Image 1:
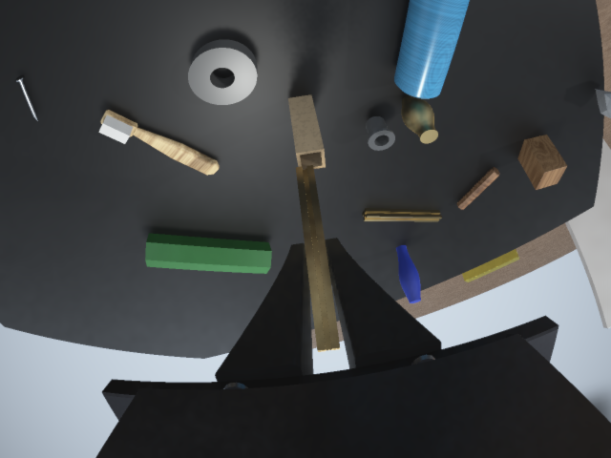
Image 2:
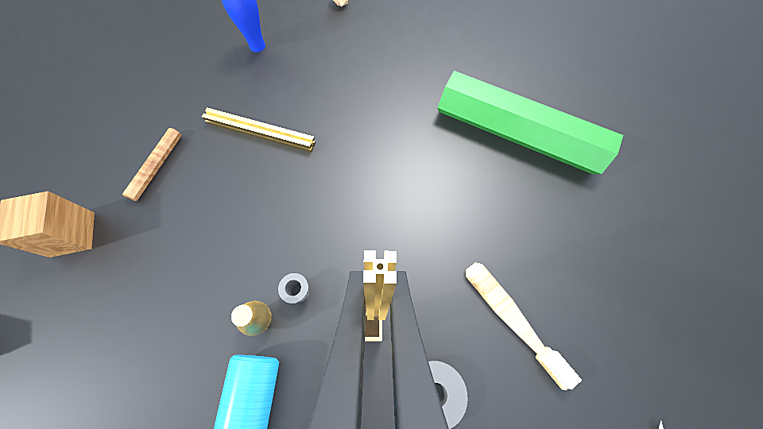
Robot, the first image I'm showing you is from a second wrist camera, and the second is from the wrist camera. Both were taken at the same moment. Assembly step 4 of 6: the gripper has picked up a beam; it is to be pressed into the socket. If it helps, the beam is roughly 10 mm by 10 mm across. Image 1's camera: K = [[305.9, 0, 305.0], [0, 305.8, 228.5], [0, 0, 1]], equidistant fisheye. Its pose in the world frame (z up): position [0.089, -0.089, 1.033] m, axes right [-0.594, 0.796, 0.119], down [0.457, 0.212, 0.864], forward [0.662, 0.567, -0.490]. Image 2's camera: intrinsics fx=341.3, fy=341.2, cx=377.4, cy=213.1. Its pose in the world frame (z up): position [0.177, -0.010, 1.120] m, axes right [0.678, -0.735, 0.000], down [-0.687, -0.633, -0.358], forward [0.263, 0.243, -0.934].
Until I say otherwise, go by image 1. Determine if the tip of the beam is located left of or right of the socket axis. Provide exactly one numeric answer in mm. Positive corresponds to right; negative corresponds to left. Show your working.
Tip at [305, 171], socket at [311, 160]
Gap along the axis ≈ 0.6 mm
Pushed straight in, it lands at [305, 170]
Its miss has a component of 7.8 px left
Scale that way ≈ 1.76 px/mm
Offset = 7.8 / 1.76 = 4.4 mm
So: -4.4

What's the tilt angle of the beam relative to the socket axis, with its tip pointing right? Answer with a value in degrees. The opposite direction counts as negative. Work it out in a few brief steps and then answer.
Tip at [305, 171]
50 mm back along its center line: [315, 251]
If it were straight, that would be at [317, 249]
The difference has a component of 1.6 px left
At about 2.02 px/mm, that's 1.6 / 2.02 = 0.8 mm
Its back end leans asin(0.8 / 50) = 1° that way, so its tip points right
So: 1

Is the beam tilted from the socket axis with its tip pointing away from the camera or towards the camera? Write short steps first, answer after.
Tip at [305, 171]
50 mm back along its center line: [315, 251]
If it were straight, that would be at [317, 249]
The difference has a component of 1.8 px away from the camera
At about 0.86 px/mm, that's 1.8 / 0.86 = 2.1 mm
Its back end leans asin(2.1 / 50) = 2° that way, so its tip points towards the camera
So: Towards

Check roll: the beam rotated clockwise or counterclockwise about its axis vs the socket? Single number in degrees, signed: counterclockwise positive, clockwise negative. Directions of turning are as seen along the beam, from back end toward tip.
-1

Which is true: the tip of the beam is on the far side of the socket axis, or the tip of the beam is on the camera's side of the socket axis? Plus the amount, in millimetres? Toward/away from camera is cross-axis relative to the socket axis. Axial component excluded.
Far side, 7.9 mm

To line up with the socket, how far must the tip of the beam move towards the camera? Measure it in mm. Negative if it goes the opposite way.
7.9
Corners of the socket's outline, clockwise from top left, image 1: [299, 155], [320, 151], [322, 165], [302, 168]
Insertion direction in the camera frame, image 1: [-0.12, -0.86, 0.49]
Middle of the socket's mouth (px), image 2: [368, 325]
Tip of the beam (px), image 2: [376, 310]
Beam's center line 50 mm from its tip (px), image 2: [377, 295]
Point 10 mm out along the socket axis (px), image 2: [368, 324]
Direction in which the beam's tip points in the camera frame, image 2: [-0.02, 0.40, 0.92]
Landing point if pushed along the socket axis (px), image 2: [376, 311]

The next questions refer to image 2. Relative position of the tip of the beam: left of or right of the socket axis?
Right

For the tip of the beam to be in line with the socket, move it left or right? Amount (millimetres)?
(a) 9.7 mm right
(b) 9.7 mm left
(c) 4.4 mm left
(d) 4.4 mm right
c
